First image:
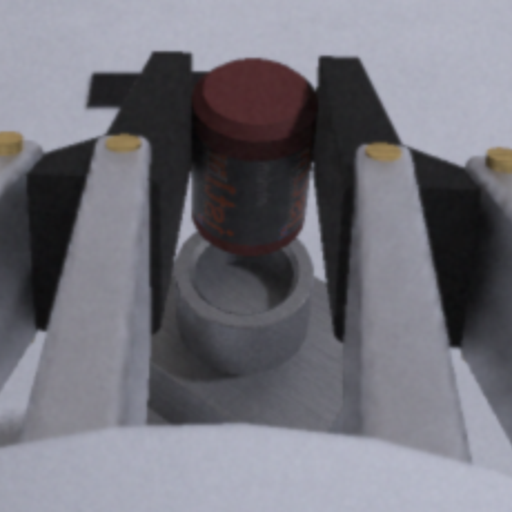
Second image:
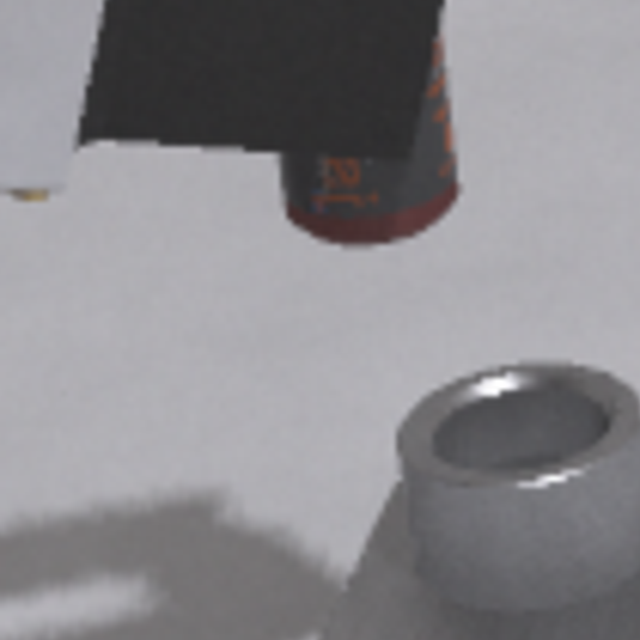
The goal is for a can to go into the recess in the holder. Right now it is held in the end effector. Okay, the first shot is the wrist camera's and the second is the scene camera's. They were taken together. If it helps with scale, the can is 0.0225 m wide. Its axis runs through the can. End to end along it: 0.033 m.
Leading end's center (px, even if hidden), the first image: (247,218)
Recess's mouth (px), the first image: (244,268)
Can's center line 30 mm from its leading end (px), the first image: (254,103)
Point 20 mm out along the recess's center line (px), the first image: (245,211)
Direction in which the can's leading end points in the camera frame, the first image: [-0.03, 0.78, 0.63]
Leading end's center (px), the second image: (373,213)
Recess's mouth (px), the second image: (519,421)
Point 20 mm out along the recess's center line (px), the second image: (501,286)
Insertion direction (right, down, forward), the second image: [0.12, 0.94, 0.32]
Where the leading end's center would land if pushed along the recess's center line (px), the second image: (410,458)
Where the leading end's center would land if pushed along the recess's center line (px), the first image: (244,325)
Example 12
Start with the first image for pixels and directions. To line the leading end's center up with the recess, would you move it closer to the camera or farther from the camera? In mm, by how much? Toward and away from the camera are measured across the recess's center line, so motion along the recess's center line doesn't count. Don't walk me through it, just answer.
Farther, 15.9 mm
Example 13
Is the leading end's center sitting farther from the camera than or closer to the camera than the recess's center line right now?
Closer
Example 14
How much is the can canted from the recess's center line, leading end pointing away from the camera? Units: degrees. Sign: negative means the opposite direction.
-1
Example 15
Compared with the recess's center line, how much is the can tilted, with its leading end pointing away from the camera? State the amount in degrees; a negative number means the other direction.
-1
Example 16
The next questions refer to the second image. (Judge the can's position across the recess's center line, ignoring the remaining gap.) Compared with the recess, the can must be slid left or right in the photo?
Right
